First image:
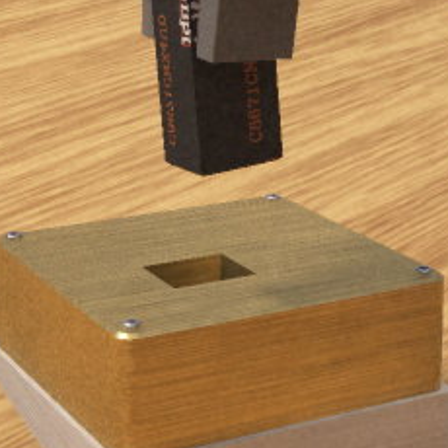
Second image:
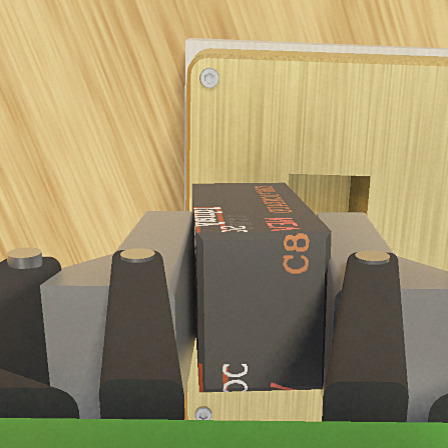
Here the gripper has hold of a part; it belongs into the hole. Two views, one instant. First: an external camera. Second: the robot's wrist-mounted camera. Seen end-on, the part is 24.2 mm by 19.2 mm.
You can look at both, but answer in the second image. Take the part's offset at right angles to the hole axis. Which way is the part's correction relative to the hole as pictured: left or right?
Right
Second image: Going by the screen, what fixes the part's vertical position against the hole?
Bring it lower
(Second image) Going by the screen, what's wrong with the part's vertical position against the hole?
It's high
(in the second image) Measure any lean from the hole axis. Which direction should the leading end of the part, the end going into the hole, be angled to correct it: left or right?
right
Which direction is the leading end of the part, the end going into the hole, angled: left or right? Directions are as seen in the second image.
left
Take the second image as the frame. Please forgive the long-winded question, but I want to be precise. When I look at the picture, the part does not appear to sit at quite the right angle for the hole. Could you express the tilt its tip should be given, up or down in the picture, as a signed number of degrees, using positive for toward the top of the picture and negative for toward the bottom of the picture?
+4°
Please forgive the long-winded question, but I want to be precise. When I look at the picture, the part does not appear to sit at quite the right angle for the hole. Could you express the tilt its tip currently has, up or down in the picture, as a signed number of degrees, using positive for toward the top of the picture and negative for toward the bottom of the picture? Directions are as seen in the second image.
-4°
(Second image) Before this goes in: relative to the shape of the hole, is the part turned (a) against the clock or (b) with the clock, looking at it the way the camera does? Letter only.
a
